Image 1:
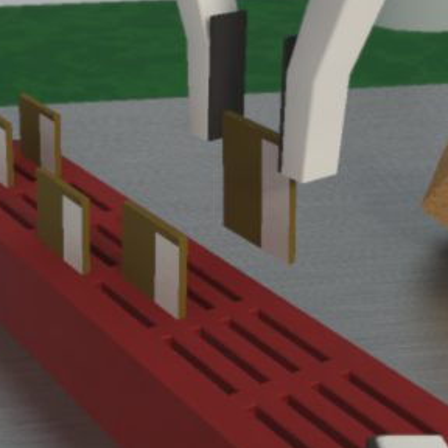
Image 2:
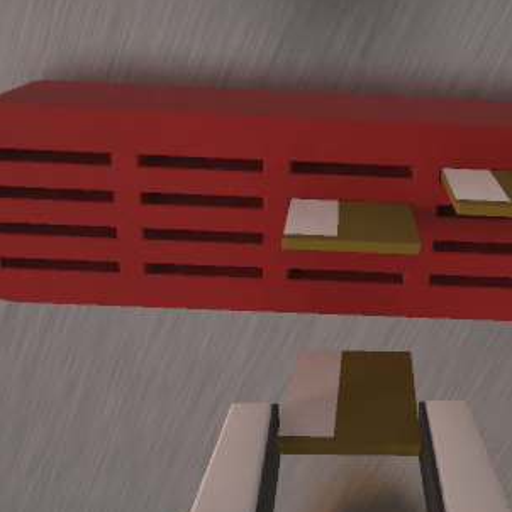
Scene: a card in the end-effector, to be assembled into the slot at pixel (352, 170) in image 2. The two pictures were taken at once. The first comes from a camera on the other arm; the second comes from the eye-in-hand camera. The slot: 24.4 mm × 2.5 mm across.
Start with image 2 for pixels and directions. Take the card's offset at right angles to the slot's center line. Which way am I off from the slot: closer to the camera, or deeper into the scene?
Deeper into the scene.

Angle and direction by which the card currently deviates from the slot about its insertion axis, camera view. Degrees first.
3° counterclockwise

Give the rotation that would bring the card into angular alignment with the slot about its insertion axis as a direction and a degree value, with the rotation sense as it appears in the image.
clockwise 3 deg

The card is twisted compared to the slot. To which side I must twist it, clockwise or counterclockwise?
Clockwise

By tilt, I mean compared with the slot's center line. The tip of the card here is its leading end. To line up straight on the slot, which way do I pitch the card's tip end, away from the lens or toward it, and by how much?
Toward the lens, 5°

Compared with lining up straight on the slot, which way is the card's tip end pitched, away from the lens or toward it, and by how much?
Away from the lens, 5°

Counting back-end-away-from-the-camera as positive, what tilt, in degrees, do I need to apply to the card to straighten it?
5 degrees

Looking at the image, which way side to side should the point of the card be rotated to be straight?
Left

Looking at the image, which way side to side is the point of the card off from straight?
Right
